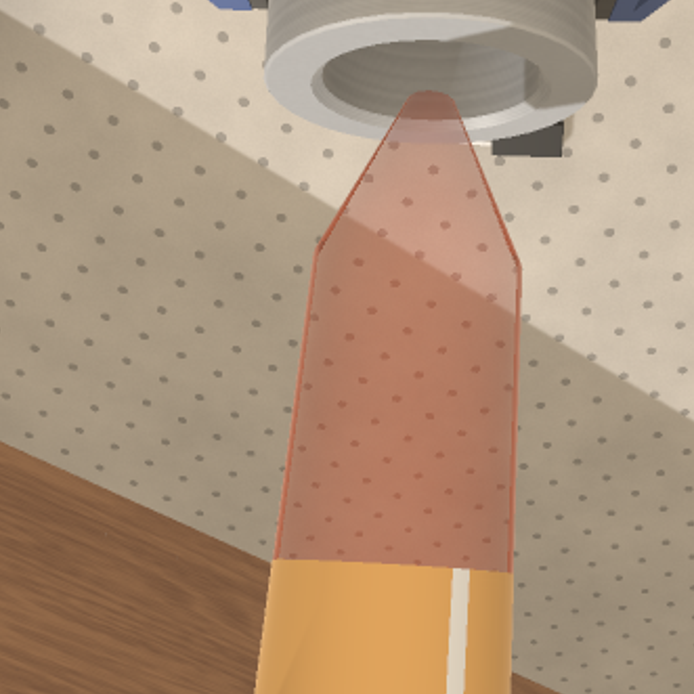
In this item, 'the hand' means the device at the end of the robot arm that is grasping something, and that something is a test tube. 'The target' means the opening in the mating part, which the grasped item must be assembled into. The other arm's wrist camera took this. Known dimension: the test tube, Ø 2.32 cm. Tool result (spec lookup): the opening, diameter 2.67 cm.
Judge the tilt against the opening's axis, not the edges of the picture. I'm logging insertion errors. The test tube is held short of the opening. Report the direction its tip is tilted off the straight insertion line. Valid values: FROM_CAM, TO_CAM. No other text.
FROM_CAM

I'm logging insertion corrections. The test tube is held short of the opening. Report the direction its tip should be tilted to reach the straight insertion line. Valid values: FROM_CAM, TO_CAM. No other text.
TO_CAM

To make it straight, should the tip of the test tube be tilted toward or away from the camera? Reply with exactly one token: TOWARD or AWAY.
TOWARD

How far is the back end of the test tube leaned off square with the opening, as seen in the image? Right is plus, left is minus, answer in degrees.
-4°

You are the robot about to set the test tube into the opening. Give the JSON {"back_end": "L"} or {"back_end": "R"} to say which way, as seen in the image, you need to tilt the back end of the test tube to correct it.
{"back_end": "R"}
